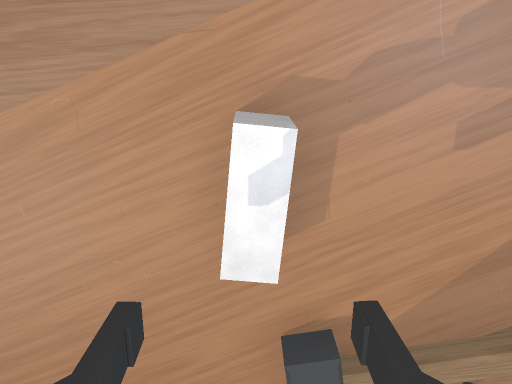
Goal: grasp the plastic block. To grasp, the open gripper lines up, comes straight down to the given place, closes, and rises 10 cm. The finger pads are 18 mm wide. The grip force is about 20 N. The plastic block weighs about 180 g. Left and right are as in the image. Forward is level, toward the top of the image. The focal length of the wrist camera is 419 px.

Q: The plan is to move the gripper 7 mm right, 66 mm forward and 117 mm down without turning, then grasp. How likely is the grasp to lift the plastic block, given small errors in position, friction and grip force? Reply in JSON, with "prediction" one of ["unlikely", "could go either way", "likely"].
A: {"prediction": "likely"}
